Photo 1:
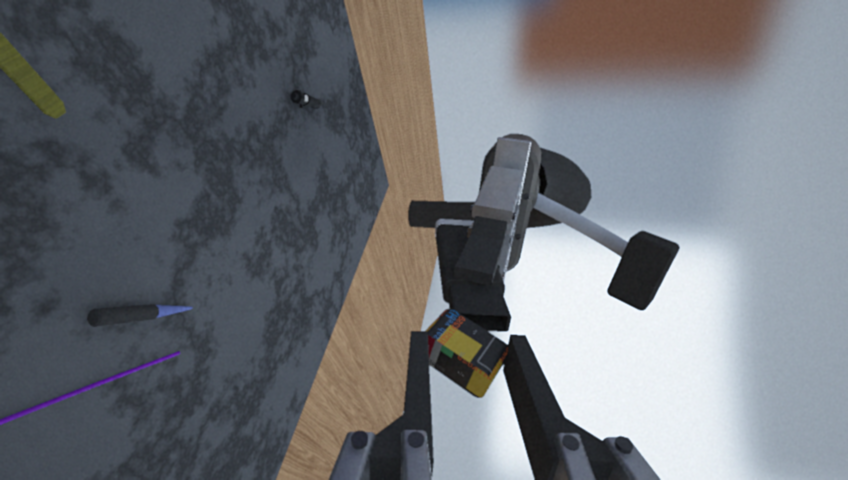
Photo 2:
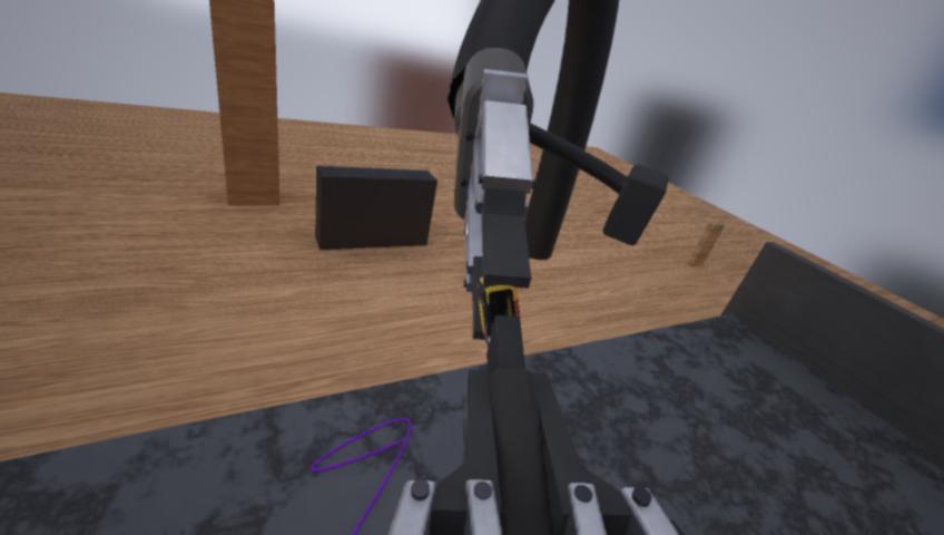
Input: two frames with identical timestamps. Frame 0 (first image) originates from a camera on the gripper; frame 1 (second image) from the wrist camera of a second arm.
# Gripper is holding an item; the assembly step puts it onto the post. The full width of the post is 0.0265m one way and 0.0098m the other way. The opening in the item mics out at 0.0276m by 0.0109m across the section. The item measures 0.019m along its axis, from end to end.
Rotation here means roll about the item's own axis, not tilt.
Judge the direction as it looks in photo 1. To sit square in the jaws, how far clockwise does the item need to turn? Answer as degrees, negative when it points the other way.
-10

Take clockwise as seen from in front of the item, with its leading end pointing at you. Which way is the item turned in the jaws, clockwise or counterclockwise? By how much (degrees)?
counterclockwise, 10 deg

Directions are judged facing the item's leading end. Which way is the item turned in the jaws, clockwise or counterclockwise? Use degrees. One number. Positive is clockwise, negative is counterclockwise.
-10
